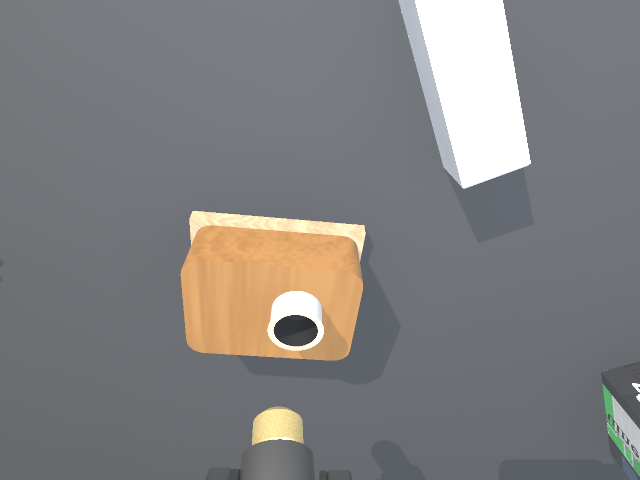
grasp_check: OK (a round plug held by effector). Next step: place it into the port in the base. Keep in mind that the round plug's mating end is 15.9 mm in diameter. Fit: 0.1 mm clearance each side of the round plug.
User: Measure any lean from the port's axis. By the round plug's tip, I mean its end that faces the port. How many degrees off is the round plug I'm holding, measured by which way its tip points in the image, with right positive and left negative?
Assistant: -3°

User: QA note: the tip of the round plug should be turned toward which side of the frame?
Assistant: Right

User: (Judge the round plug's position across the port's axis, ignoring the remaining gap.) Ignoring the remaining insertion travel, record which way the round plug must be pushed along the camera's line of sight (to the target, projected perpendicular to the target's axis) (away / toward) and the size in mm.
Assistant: Toward, 12.3 mm

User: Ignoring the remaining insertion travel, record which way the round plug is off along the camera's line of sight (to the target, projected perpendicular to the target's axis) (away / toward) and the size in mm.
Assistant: Away, 12.3 mm

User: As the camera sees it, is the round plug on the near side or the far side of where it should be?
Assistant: the far side

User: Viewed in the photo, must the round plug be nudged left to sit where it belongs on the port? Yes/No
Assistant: No
